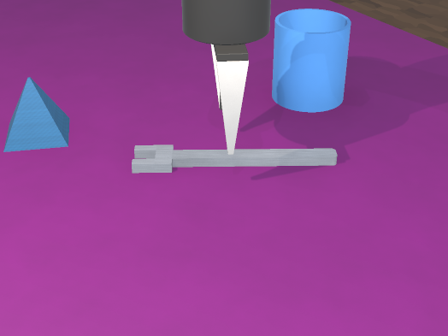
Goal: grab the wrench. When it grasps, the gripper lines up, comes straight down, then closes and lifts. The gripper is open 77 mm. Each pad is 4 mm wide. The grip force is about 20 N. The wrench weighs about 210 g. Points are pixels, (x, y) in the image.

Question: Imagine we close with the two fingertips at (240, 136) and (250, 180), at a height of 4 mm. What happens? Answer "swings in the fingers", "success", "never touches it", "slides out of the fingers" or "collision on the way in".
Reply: success
